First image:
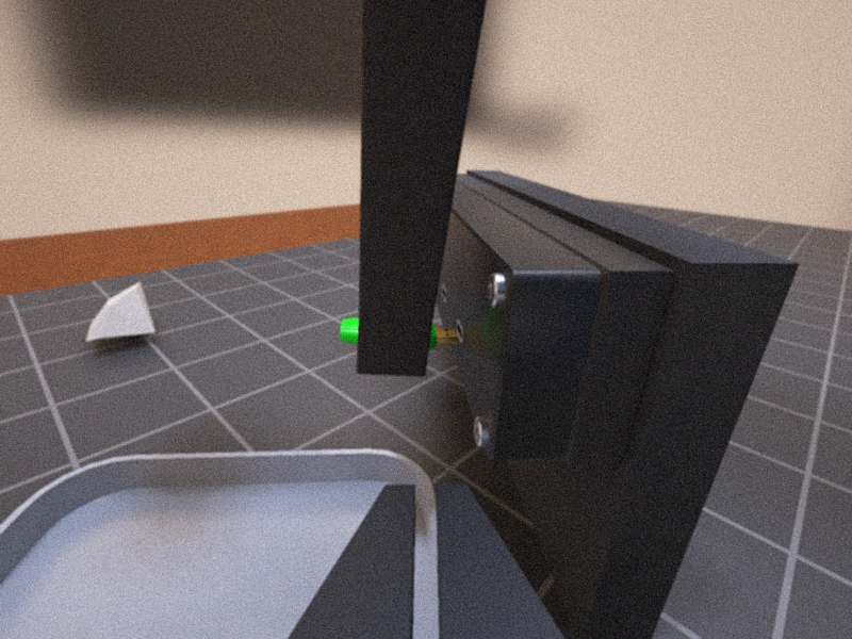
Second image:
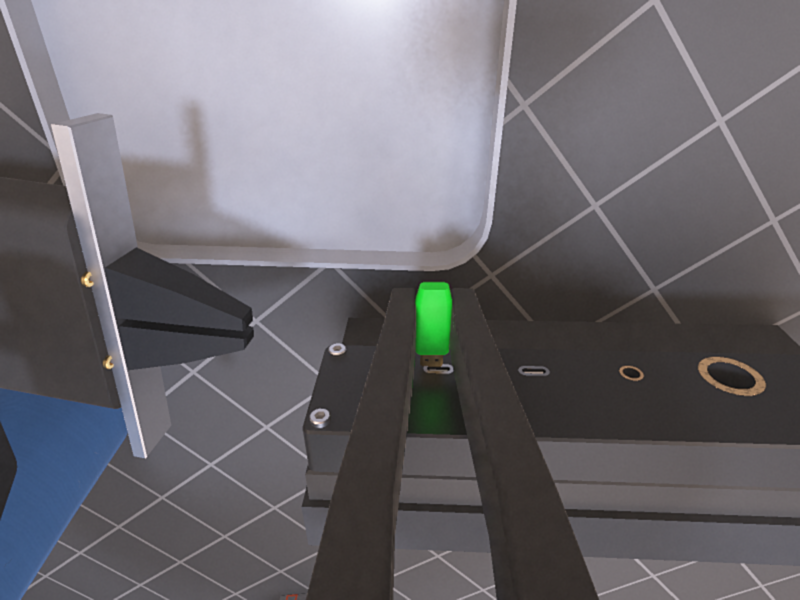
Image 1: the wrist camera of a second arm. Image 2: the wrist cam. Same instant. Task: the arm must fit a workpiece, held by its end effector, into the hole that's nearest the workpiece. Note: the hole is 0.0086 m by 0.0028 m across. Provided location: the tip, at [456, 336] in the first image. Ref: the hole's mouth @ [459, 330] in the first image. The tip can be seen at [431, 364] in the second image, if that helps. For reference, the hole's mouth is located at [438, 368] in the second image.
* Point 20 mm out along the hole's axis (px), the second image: [440, 323]
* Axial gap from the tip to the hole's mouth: 0.001 m

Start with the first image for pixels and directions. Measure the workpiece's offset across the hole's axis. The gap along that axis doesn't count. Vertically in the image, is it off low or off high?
Low

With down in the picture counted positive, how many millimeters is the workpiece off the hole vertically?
2 mm
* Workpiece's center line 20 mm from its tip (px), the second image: [433, 321]

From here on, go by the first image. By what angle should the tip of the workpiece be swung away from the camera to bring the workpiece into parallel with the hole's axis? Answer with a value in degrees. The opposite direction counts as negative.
-1
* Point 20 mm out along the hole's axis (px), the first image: [395, 331]
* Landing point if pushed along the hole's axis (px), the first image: [460, 336]

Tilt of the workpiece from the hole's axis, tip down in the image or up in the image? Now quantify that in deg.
Down, 4°

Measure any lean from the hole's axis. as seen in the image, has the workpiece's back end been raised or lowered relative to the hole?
it's been raised.

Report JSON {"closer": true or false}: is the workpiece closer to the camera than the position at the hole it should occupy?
{"closer": true}

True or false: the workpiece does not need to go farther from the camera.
False
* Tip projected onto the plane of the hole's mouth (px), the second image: [431, 367]
